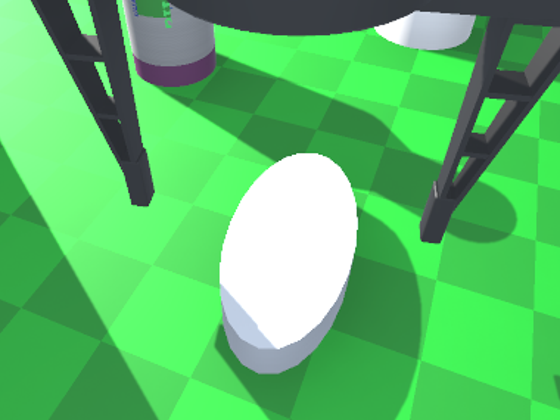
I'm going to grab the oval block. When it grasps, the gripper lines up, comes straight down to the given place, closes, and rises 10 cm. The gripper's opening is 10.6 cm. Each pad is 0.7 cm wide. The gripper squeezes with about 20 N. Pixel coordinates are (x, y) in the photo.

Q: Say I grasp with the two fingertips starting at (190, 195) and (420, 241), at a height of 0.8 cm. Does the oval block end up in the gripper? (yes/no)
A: yes
